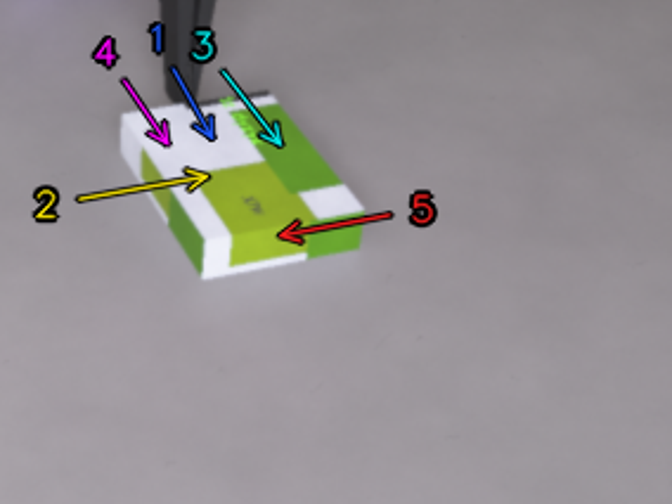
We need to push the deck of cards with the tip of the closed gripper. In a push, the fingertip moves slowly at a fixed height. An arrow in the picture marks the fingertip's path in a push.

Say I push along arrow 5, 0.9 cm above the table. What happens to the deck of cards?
It slides, and turns clockwise by about 25° (seen from above).
